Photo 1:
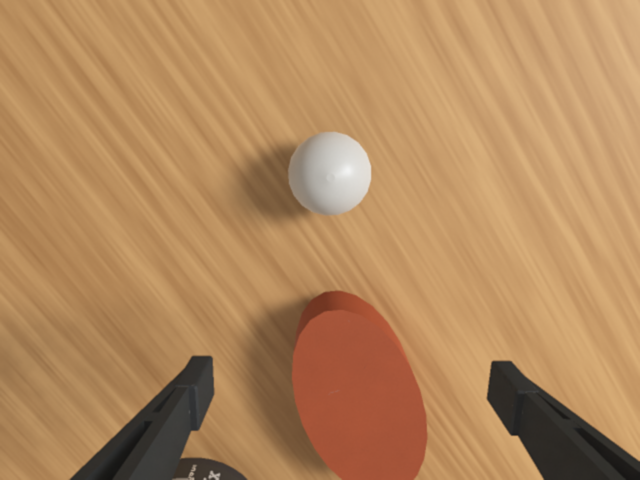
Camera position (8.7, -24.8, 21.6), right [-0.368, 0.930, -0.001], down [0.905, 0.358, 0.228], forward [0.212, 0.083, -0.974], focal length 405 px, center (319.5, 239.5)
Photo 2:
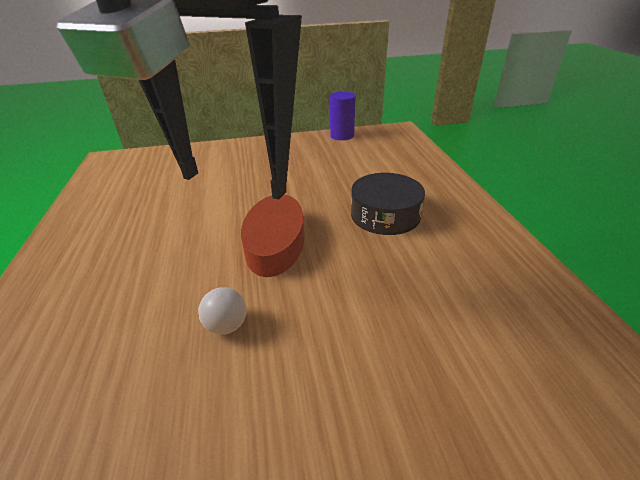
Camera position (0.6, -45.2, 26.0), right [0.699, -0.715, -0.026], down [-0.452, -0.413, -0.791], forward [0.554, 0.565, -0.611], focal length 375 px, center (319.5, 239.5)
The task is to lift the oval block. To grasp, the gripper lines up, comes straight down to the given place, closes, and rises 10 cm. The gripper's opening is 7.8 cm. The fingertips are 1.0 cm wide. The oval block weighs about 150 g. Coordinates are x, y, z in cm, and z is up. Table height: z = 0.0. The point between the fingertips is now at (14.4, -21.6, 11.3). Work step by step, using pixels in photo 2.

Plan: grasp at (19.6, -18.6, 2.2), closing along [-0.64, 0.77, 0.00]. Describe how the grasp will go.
Open fingertips: (235, 231) and (308, 233)
Their height above the table: 2.2 cm
Way in: clear.
The fingers overlap it by 0.6 cm from their tips.
Width at the pads: 6.3 cm
Once gripped, the pads press on it about 5° from head-on.
Weight: about 150 g
Center of mass: (274, 231), 1.2 cm horizontally from the middle of where it's gripped
The pads can hold that.
Answer: It's held firmly, and lifts cleanly.
